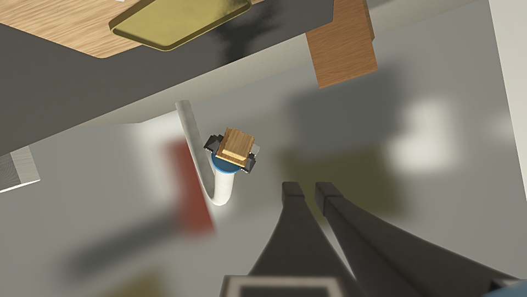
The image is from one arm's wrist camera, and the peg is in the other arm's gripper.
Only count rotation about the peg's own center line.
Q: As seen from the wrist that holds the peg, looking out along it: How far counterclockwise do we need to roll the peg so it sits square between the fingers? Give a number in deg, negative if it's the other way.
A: +9
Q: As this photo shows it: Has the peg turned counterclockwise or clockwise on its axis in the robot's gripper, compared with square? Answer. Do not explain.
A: Counterclockwise
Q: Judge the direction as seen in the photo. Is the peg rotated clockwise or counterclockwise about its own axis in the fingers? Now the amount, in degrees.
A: 9° counterclockwise
